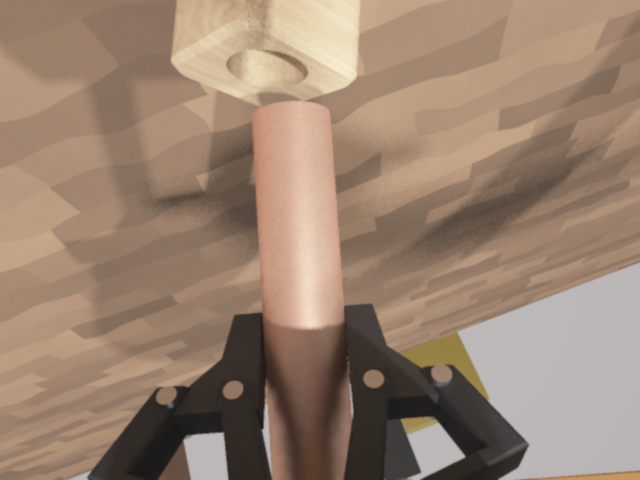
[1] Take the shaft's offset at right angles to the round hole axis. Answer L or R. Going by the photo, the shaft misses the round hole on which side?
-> R
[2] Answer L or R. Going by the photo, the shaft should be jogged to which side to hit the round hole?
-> L
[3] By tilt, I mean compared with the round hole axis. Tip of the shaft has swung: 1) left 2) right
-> 1
